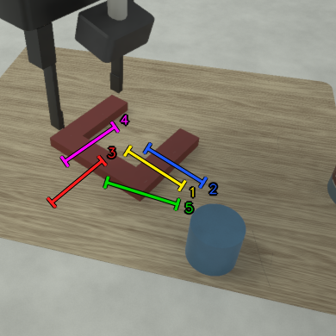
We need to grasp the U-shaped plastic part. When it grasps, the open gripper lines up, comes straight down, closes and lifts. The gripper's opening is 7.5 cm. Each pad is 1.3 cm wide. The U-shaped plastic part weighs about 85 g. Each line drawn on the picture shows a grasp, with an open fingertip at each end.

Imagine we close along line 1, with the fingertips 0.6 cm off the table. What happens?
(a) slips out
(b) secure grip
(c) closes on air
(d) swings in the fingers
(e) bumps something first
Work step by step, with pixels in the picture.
Open fingertips: (127, 150) and (182, 185)
Way in: clear.
The fingers overlap it by 0.6 cm from their tips.
Width at the pads: 2.6 cm
Once gripped, the pads press on it head-on.
Weight: about 85 g
Center of mass: (118, 146), 5.2 cm horizontally from the middle of where it's gripped
The pads can hold that.
Answer: b
